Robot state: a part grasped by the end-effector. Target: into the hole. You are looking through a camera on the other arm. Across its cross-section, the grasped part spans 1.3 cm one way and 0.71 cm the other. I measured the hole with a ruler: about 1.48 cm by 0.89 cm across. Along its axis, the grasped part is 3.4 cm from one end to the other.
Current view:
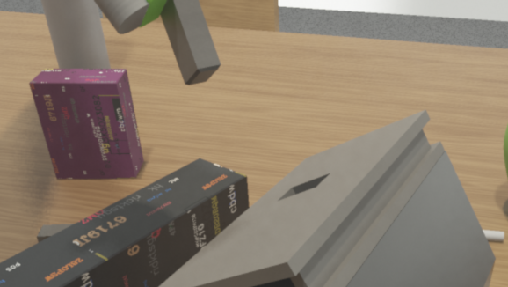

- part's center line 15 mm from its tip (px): (185, 26)
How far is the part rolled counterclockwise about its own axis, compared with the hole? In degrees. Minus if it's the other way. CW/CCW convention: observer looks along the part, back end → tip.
-23
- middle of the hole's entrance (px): (303, 187)
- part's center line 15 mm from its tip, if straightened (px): (174, 27)
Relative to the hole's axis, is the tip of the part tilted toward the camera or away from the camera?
toward
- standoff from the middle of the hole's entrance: 39 mm
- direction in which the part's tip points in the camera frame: [0.32, 0.94, 0.09]
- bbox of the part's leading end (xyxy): [189, 68, 218, 85]
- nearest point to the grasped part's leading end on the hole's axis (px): (231, 58)
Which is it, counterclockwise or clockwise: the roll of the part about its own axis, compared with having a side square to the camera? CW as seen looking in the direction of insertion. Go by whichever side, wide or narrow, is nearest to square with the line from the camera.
counterclockwise
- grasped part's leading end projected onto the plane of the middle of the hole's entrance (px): (271, 193)
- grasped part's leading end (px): (203, 77)
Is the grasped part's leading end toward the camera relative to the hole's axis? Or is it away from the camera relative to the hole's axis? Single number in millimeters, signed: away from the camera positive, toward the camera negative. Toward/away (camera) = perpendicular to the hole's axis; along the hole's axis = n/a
16
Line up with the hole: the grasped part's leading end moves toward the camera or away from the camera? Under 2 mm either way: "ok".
toward
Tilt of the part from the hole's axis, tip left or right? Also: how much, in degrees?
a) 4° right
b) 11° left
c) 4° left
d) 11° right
b
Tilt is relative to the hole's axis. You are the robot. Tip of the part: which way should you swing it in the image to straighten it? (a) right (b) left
a
